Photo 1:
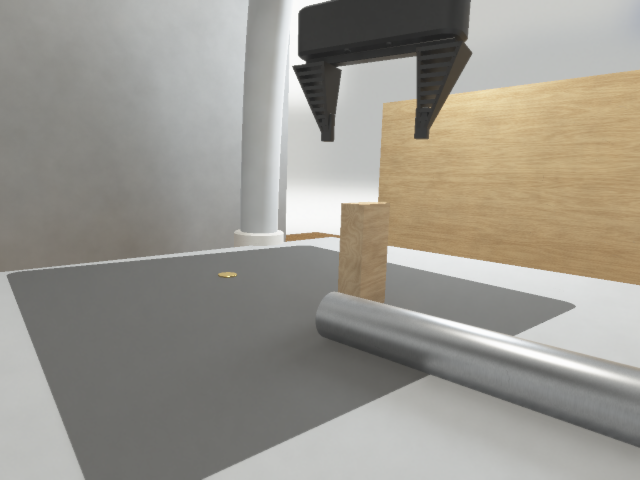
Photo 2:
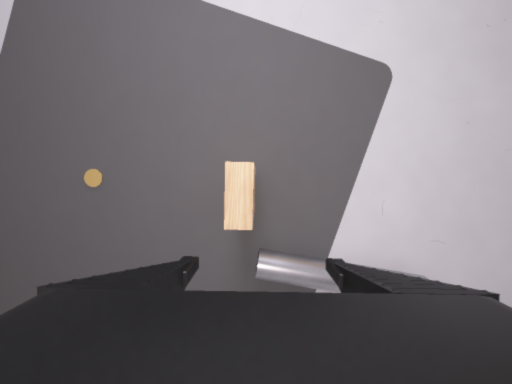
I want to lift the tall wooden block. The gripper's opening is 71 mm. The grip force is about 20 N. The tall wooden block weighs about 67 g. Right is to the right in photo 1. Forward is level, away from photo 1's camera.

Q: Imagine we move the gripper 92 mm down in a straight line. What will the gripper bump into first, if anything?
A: Nothing
